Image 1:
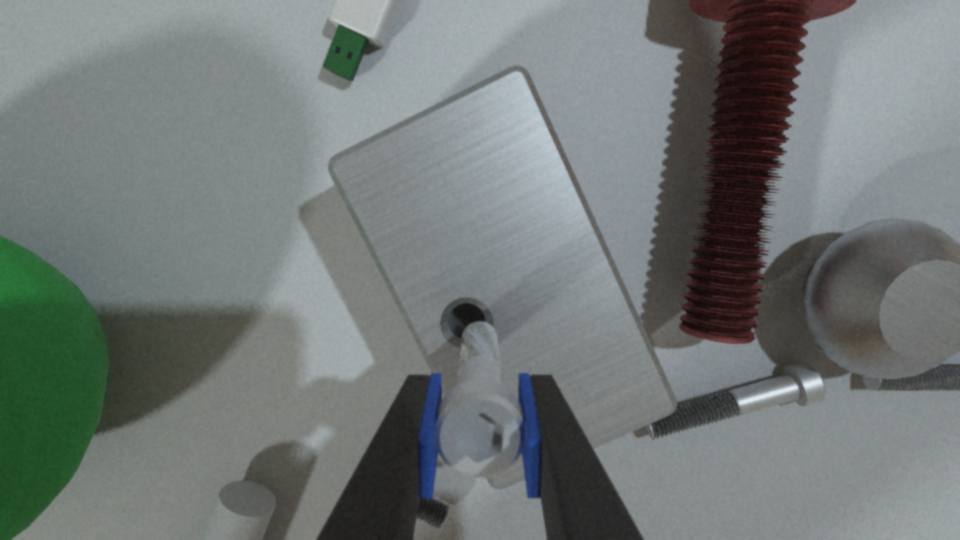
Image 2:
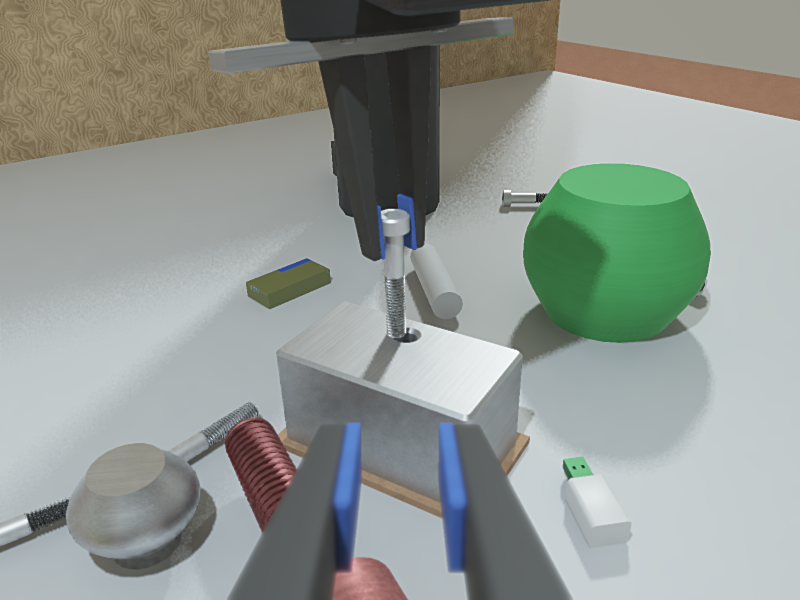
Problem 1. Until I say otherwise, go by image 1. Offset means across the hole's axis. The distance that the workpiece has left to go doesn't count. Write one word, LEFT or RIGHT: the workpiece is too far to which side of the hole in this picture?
RIGHT
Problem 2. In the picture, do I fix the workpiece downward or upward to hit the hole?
Fix it upward in the picture.
